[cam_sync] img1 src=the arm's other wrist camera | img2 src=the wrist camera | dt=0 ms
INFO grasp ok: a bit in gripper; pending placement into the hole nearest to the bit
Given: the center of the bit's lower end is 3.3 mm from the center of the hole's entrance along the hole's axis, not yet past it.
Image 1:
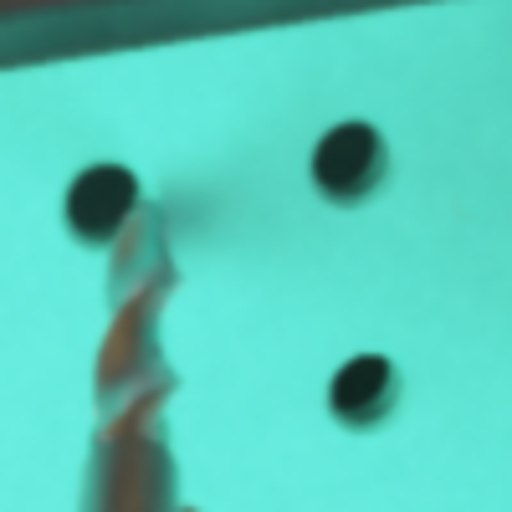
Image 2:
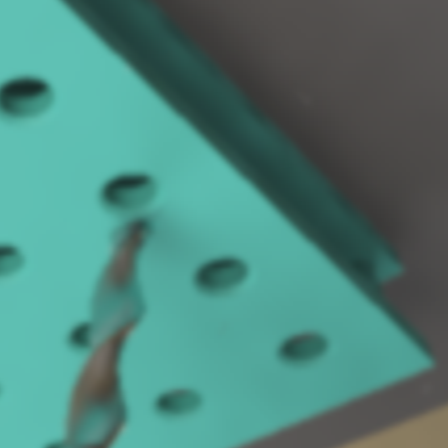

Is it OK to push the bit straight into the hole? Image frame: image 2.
Not yet. Tilt the bit's rear end 12° to the right and 12° further from the camera, pivoting on its leading end. Shift the bit 3.5 mm nearer to the camera. Then push it straight in.
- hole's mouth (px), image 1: (108, 205)
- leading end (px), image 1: (148, 233)
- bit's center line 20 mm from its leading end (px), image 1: (141, 337)
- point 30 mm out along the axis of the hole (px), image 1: (194, 321)
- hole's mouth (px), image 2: (131, 195)
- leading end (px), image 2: (132, 230)
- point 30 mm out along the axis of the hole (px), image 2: (156, 384)
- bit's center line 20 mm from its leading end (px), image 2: (112, 332)
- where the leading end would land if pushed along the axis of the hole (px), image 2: (130, 212)
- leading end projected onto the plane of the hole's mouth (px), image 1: (140, 222)

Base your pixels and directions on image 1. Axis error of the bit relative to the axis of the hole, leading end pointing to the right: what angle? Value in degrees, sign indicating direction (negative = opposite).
16

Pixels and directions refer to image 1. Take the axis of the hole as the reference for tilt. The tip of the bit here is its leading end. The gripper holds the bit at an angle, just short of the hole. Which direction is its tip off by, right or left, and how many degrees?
Right, 16 degrees
